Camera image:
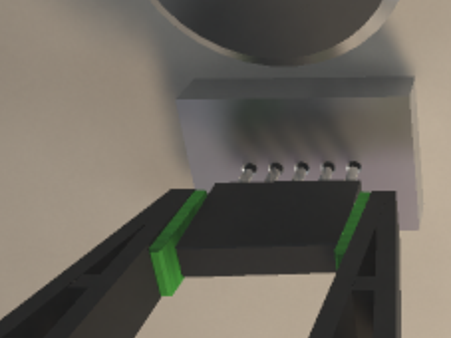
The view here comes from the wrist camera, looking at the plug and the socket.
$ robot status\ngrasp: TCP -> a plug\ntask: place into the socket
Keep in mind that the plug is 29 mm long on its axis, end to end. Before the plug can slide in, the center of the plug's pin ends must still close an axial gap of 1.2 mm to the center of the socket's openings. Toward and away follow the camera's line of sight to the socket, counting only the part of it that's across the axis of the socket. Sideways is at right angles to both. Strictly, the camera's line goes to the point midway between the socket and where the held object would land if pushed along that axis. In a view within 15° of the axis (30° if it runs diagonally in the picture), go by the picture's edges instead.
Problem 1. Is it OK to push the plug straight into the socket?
Yes. It's lined up and straight, so slide it straight in.
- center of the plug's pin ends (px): [301, 172]
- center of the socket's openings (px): [302, 168]
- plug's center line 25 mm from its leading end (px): [268, 245]
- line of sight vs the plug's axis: 32.3 degrees
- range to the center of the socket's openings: 16.6 cm
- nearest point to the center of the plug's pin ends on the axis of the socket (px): [300, 171]
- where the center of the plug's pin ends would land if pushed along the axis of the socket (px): [302, 168]
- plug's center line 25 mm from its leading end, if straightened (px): [267, 245]
